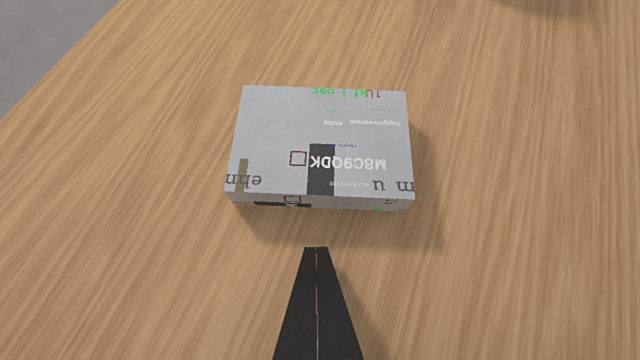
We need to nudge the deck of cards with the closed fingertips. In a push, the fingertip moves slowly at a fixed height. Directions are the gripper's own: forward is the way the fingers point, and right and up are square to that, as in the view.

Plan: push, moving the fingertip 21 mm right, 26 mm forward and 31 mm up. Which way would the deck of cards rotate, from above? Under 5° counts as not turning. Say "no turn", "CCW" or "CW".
CCW

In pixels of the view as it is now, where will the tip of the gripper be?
(355, 174)

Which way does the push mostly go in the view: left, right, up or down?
up
